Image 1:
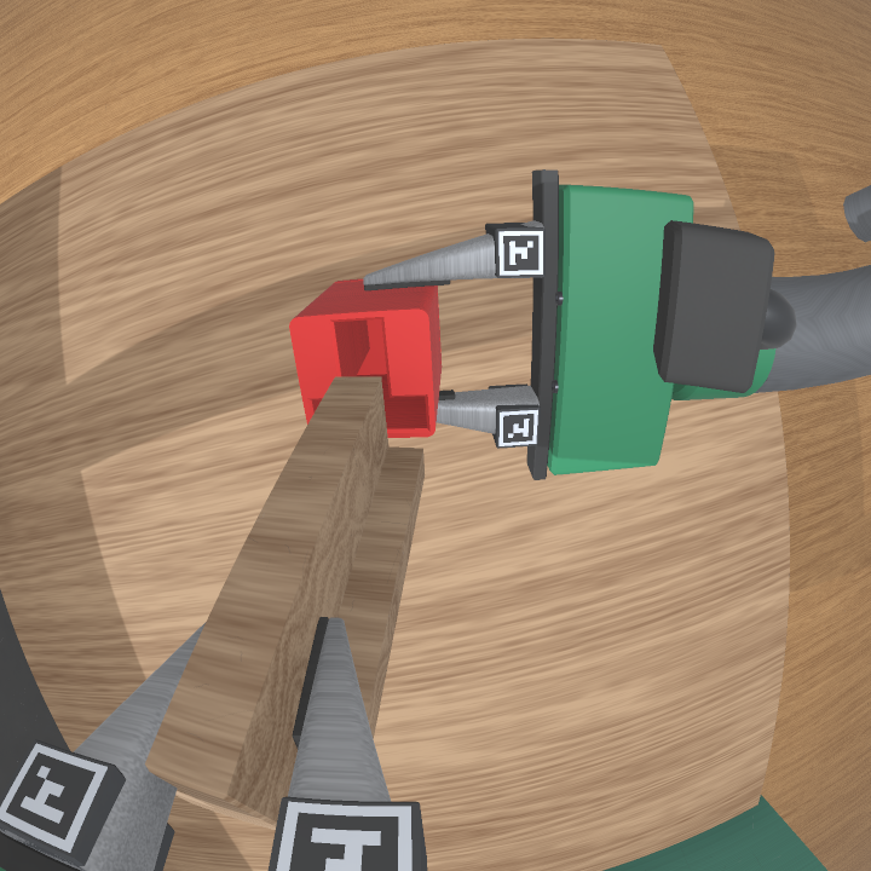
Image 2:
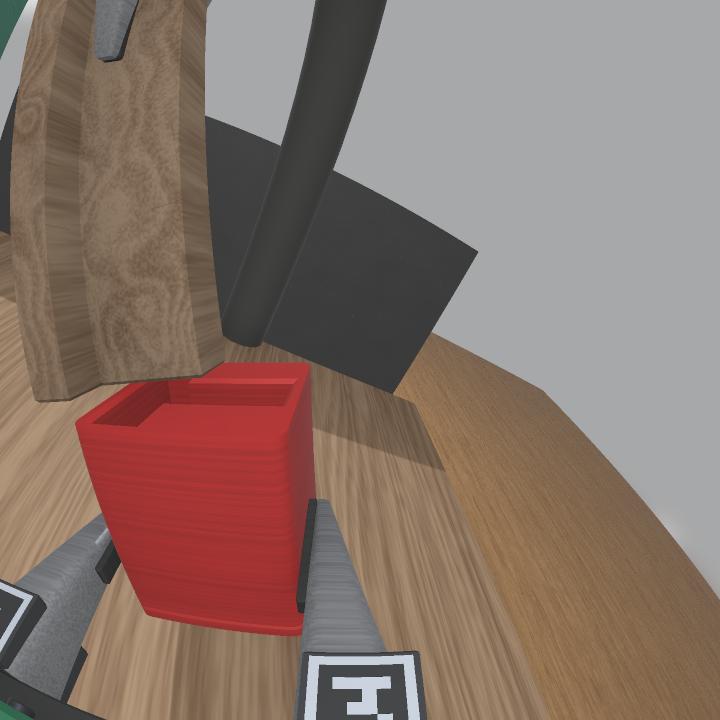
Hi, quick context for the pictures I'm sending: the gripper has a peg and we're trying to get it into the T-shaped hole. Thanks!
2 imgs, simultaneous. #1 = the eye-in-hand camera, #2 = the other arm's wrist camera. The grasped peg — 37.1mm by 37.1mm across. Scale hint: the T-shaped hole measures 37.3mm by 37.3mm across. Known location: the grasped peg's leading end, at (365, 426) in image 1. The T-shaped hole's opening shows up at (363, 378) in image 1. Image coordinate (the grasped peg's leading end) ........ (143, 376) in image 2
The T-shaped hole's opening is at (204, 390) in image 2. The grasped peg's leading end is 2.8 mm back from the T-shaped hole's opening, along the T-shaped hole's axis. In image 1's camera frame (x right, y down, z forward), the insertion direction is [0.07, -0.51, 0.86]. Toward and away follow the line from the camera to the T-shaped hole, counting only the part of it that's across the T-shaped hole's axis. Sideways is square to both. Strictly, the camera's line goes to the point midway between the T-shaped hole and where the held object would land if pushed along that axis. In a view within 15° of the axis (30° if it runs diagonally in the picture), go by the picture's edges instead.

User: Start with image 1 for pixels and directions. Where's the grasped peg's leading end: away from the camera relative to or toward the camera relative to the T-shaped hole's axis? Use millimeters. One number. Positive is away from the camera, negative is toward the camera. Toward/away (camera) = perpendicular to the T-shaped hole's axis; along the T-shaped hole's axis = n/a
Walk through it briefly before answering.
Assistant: Image 1: tip at (365, 426), T-shaped hole at (363, 378)
Image 2: tip at (143, 376), T-shaped hole at (204, 390)
Let g be the gap along the axis, d the offset away from image 1's camera, and s the offset to the right in image 1
s ≈ 6.2 mm
In image 1 it looks 13.6 mm out along the axis: 0.44 g + 0.9 d - 0.04 s = 13.6
In image 2 it looks 4.8 mm out along the axis: 0.95 g + 0.24 d - 0.21 s = 4.8
Solving: g = 2.9 mm, d = 14.0 mm
Answer: +14.0
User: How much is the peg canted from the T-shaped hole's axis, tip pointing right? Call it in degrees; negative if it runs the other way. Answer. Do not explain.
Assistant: +1
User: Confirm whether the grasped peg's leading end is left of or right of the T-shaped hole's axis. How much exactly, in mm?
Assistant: 6.2 mm right
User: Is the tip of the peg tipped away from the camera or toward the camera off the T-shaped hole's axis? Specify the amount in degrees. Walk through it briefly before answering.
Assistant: If it were straight, the peg would be seen about 31° from end-on
It's seen about 37° from end-on
Its rear end leans 37 - 31 = 6° away from the camera, so its tip points toward the camera
Answer: 6° toward
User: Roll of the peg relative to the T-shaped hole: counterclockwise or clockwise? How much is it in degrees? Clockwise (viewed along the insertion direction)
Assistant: 2° clockwise
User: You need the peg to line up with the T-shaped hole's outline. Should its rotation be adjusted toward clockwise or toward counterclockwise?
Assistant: It should be adjusted toward counterclockwise.
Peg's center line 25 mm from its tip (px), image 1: (345, 476)
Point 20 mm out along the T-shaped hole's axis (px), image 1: (350, 407)
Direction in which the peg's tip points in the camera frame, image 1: [0.12, -0.59, 0.80]
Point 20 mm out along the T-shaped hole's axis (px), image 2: (195, 297)
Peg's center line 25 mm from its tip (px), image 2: (127, 266)
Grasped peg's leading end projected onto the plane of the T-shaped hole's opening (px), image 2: (145, 387)
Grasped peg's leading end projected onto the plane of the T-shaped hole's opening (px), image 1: (366, 422)
